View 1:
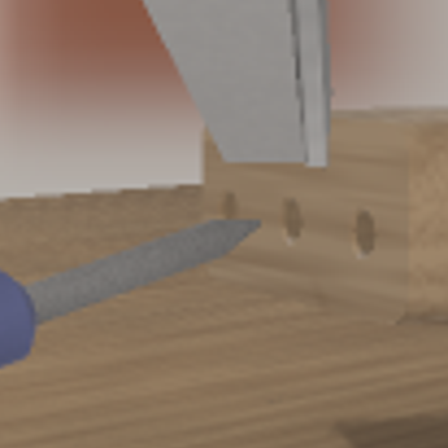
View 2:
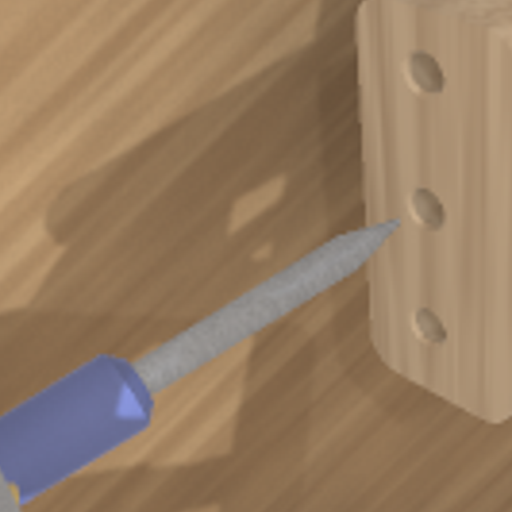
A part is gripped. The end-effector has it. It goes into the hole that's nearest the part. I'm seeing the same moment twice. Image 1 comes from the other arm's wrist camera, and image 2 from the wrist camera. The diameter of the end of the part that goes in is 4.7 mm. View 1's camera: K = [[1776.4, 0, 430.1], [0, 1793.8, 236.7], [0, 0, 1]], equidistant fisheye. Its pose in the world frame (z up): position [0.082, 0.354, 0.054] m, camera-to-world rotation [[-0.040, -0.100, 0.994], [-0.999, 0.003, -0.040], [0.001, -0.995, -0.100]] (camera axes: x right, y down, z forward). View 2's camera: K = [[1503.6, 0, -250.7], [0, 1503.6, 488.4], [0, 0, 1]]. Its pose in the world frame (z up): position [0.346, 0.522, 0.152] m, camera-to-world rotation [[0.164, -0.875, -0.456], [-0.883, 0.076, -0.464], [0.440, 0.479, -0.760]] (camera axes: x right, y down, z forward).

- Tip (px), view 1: (259, 222)
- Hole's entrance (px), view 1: (290, 220)
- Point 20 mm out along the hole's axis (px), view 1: (144, 228)
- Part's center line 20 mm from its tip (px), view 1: (132, 268)
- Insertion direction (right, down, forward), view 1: [0.85, -0.05, 0.53]
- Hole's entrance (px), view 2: (425, 209)
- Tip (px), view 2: (399, 220)
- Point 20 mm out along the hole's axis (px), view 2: (296, 288)
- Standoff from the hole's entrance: 4.0 mm
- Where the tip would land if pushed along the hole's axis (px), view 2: (424, 205)
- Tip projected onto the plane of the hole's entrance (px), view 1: (288, 221)
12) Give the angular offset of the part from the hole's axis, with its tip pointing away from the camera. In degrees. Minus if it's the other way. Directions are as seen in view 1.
11
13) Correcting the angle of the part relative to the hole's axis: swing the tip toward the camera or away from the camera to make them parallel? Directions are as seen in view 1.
Toward
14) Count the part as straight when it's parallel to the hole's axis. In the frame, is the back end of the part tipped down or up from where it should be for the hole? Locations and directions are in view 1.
down
